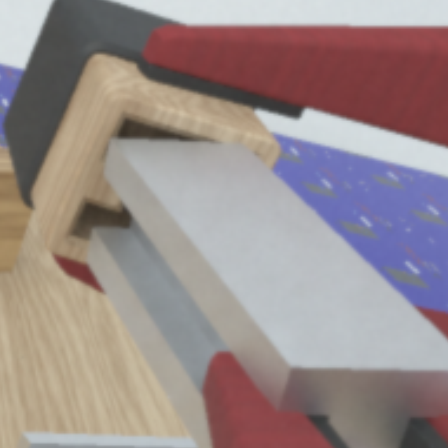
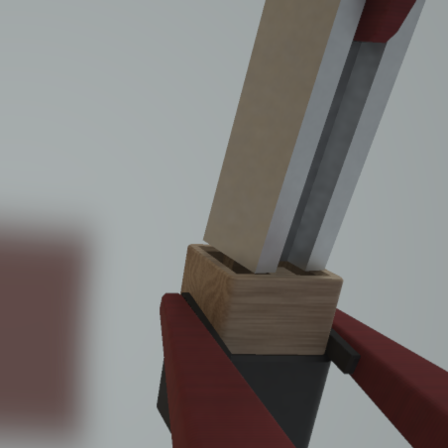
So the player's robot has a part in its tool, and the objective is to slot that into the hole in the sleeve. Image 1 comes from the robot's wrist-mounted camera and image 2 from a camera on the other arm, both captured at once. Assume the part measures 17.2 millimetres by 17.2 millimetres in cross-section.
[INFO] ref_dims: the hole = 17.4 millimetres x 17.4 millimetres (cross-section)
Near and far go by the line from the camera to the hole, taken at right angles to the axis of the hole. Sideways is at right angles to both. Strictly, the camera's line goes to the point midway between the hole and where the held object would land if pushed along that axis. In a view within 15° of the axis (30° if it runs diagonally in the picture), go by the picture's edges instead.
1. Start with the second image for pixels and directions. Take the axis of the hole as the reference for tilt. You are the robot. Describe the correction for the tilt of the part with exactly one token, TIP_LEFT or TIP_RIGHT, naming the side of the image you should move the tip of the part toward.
TIP_RIGHT
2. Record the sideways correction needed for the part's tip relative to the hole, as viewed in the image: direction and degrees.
Right, 5°
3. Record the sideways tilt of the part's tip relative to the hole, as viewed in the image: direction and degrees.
Left, 5°
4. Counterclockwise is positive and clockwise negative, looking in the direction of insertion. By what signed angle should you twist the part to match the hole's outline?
-13°
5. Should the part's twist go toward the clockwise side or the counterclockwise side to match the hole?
clockwise
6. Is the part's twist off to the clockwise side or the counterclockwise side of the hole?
counterclockwise
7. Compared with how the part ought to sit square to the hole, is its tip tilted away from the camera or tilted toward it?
Away from the camera
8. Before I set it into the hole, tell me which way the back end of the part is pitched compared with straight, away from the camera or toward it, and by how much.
Toward the camera by 4°
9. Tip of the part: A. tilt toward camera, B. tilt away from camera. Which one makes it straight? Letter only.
A
